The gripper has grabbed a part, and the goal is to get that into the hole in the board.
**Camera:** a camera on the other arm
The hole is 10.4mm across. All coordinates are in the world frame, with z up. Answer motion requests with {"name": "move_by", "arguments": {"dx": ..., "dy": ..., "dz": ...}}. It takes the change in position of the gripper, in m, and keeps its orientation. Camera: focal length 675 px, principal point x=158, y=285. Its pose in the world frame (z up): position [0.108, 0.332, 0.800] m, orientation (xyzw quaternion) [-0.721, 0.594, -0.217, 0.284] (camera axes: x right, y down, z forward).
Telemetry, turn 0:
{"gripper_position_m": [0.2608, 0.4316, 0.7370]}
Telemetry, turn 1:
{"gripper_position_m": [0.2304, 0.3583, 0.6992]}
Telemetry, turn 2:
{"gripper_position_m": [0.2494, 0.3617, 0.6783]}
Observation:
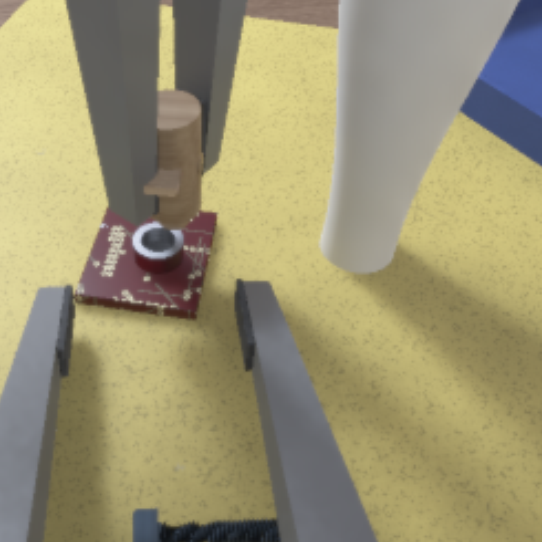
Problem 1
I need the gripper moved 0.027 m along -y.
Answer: {"name": "move_by", "arguments": {"dx": 0.0000, "dy": -0.0270, "dz": 0.0000}}

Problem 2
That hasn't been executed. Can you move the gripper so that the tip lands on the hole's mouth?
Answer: {"name": "move_by", "arguments": {"dx": -0.0027, "dy": 0.0043, "dz": -0.0065}}

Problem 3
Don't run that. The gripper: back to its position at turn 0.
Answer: {"name": "move_by", "arguments": {"dx": 0.0114, "dy": 0.0699, "dz": 0.0587}}
